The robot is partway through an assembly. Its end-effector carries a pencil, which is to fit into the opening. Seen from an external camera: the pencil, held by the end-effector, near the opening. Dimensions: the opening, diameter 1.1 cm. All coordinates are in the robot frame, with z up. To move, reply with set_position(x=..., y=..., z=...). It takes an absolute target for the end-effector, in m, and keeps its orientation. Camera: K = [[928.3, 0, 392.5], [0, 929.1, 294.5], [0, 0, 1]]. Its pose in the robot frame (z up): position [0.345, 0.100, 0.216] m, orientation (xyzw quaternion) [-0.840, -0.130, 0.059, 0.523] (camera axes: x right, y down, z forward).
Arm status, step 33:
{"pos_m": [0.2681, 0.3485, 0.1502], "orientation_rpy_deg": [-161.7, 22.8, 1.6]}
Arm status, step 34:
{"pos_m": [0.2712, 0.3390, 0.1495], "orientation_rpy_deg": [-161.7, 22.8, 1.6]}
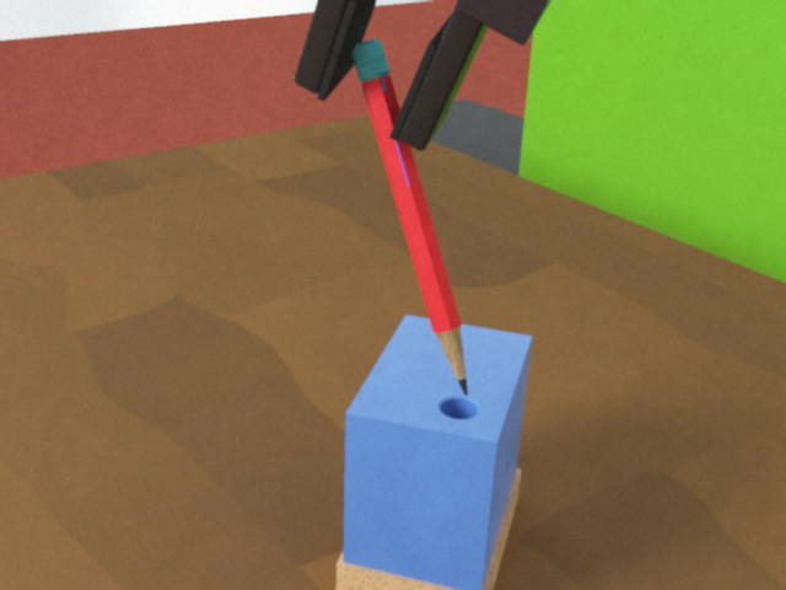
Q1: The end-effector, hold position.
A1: set_position(x=0.2712, y=0.3390, z=0.1495)
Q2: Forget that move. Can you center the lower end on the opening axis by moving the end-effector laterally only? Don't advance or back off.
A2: set_position(x=0.2691, y=0.3414, z=0.1495)
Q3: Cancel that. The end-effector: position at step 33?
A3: [0.2681, 0.3485, 0.1502]
